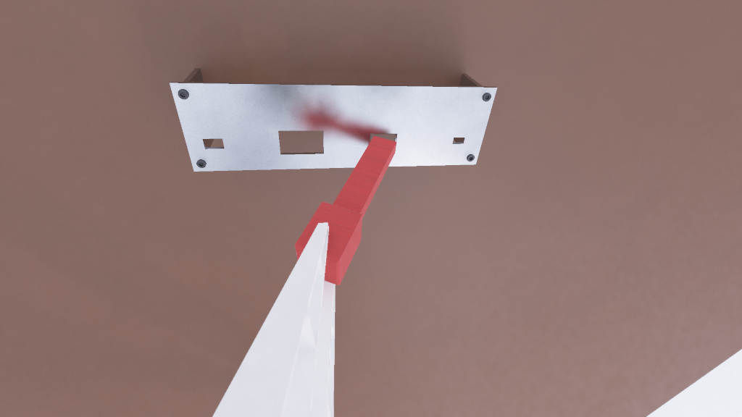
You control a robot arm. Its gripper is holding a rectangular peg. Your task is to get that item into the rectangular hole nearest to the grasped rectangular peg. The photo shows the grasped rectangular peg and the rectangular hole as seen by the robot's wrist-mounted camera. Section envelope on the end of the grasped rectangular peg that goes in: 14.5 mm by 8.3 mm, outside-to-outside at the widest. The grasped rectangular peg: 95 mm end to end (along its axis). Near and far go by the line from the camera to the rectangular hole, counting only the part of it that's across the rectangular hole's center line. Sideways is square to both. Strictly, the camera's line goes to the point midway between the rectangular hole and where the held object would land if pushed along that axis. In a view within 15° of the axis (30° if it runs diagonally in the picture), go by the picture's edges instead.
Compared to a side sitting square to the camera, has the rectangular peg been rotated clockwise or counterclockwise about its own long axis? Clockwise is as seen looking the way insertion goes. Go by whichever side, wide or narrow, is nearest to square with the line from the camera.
counterclockwise
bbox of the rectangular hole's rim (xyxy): [370, 134, 395, 148]
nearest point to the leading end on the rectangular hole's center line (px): (384, 144)
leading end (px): (384, 144)
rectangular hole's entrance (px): (383, 141)
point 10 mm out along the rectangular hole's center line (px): (386, 148)
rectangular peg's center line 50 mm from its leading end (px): (354, 199)
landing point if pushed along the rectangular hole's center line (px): (383, 141)
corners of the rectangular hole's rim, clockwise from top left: (371, 135), (395, 134), (394, 148), (370, 148)
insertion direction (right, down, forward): [-0.16, -0.60, 0.79]

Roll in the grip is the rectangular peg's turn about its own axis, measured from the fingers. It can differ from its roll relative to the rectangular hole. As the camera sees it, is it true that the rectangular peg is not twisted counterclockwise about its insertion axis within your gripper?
Yes

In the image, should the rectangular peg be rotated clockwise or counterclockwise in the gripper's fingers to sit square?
counterclockwise
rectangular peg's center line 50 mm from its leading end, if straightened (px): (404, 188)
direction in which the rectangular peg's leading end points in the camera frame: [0.34, -0.69, 0.64]
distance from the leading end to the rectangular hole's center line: 0 mm
